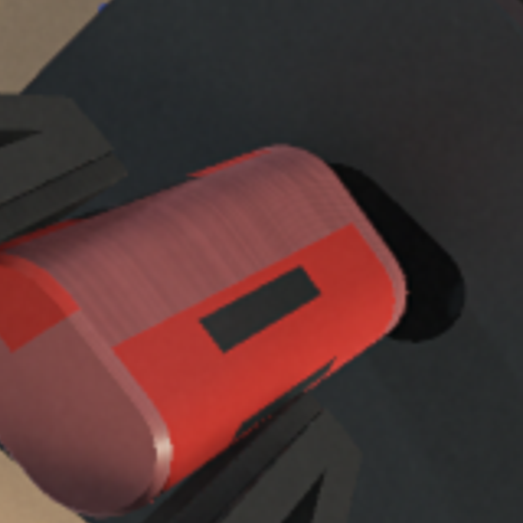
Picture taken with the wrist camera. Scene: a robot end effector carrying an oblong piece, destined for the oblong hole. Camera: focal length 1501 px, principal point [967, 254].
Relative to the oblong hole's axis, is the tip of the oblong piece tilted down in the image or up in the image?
down

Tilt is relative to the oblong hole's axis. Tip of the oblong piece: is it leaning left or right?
Right.

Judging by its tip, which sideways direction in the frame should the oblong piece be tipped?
Left

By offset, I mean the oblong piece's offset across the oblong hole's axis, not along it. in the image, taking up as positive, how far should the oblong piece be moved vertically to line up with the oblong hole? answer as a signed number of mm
-3.0 mm

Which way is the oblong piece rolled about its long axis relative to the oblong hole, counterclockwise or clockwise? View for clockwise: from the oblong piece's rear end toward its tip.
clockwise

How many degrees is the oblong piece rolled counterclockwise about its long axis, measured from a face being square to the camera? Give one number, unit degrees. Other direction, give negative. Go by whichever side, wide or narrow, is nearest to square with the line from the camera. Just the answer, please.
4

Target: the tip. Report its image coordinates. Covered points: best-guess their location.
[321, 244]

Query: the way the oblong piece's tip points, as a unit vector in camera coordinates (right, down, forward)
[0.05, -0.25, 0.97]

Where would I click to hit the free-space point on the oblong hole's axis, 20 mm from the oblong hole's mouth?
[289, 324]

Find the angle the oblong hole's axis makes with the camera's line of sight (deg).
28°

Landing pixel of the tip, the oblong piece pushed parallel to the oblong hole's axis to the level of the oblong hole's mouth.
[344, 226]
